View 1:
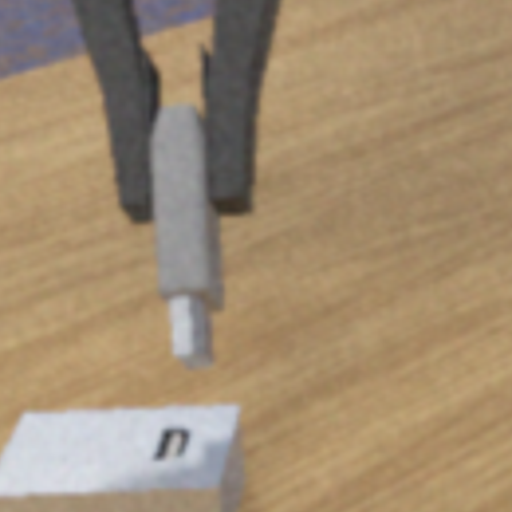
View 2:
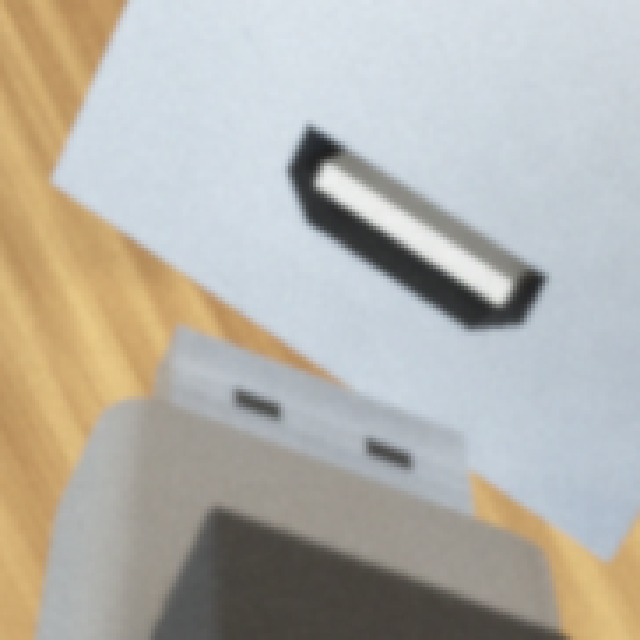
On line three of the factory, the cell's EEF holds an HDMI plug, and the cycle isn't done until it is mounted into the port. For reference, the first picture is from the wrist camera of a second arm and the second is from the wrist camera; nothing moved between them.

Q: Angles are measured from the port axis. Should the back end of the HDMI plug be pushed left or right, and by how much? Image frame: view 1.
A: Left, 2°

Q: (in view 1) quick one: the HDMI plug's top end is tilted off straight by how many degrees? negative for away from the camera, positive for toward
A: -27°

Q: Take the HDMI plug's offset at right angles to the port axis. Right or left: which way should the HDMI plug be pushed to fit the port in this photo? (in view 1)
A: It should be pushed to the left.

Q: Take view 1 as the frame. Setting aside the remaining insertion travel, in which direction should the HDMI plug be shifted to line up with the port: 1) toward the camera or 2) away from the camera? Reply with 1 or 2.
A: 1

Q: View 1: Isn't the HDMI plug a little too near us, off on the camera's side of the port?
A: No
